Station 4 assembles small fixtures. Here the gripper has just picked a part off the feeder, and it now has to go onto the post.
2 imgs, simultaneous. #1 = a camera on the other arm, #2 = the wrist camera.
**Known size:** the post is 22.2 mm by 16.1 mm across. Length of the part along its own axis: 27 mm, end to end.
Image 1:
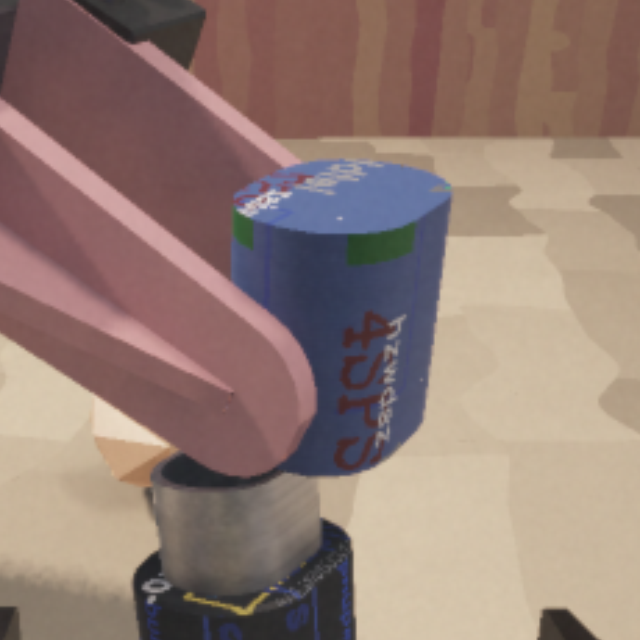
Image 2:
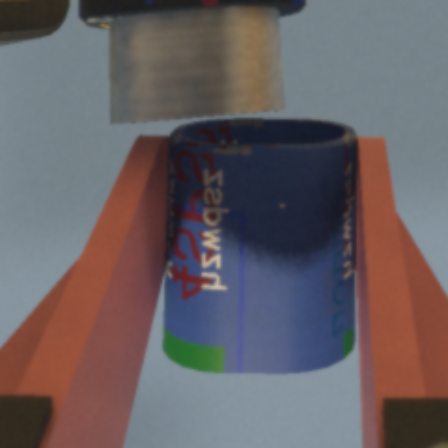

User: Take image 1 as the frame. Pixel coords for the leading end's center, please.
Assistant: (327, 424)
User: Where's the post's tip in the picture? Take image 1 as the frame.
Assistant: (234, 457)
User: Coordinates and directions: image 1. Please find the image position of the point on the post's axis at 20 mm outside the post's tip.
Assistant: (219, 288)
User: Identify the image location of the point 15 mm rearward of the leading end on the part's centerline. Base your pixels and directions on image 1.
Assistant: (336, 304)
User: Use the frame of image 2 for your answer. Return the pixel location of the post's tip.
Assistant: (199, 117)
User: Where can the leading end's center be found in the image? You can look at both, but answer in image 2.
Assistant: (264, 131)
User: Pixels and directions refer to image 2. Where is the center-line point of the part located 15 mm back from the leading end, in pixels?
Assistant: (261, 243)
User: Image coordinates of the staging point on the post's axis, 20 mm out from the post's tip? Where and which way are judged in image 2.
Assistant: (205, 286)
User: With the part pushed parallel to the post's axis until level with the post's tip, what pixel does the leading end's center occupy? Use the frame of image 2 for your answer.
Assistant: (263, 112)
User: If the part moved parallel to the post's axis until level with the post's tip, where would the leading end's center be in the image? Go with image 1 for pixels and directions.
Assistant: (328, 444)
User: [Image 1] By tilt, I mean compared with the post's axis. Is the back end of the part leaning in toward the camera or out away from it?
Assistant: toward
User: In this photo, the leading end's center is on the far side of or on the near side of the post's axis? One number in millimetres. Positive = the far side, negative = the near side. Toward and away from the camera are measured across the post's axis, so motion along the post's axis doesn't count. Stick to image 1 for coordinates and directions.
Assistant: 2.1
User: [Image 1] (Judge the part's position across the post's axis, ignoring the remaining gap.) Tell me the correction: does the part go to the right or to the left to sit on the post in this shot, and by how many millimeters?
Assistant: To the left, 11.3 millimeters
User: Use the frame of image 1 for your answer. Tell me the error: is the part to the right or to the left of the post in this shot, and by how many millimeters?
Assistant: To the right, 11.3 millimeters
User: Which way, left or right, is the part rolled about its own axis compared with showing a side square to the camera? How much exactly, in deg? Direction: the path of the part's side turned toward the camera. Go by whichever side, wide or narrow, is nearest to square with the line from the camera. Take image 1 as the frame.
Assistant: 25.9 degrees left
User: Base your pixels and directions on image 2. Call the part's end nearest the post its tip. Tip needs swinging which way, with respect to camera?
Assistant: Away from the camera.
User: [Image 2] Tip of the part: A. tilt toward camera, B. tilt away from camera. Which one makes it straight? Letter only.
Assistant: B
